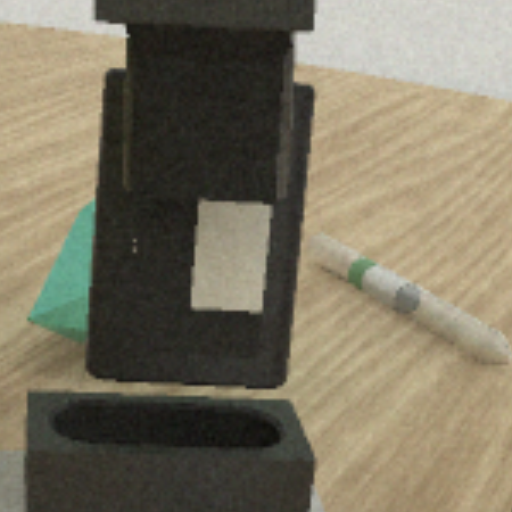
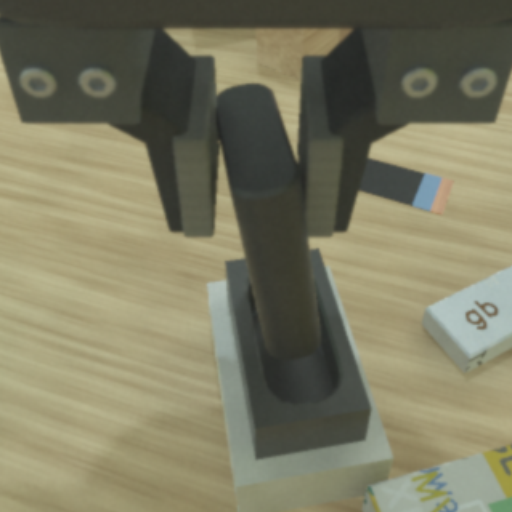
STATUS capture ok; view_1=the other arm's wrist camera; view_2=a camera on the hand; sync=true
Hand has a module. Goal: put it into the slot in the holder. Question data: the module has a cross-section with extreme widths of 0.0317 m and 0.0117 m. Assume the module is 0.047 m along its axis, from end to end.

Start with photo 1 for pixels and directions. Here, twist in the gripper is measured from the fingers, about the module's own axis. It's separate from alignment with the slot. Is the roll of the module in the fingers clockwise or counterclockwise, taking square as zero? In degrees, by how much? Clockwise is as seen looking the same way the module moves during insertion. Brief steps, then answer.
Across its leading end, its midline runs from [89, 372] to [280, 382]
Square in the fingers, that would run from [89, 368] to [281, 386]
So it's rolled about 10° counterclockwise
Final answer: 10° counterclockwise
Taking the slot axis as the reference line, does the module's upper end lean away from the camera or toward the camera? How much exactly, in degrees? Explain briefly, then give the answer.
Leading end at [185, 376]
20 mm back along its center line: [196, 251]
If it were straight, that would be at [196, 255]
The difference has a component of 4.8 px away from the camera
At about 1.86 px/mm, that's 4.8 / 1.86 = 2.6 mm
Its upper end leans asin(2.6 / 20) = 7° that way, so its leading end points toward the camera
Final answer: 7° away
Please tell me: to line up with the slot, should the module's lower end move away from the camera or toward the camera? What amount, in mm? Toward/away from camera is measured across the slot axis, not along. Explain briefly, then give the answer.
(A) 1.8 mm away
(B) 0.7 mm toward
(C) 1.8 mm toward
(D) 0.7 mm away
Photo 1: leading end at [185, 376], slot at [167, 423]
Photo 2: leading end at [282, 298], slot at [290, 327]
Let g be the gap along the axis, d the offset away from photo 1's camera, and s the offset to the right in photo 1
s ≈ 2.3 mm
In photo 1 it looks 7.6 mm out along the axis: 0.92 g + 0.39 d = 7.6
In photo 2 it looks -2.0 mm across the axis (right is positive): -0.99 d - 0.11 s = -2.0
Solving: g = 7.5 mm, d = 1.8 mm
Final answer: C
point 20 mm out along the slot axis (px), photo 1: [177, 303]
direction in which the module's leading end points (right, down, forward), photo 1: [-0.08, 0.92, 0.37]
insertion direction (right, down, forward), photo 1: [-0.08, 0.87, 0.49]
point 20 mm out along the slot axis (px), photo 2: [293, 268]
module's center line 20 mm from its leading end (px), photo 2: [271, 237]
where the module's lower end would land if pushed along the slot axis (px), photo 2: [282, 319]
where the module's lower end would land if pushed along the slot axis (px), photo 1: [181, 420]
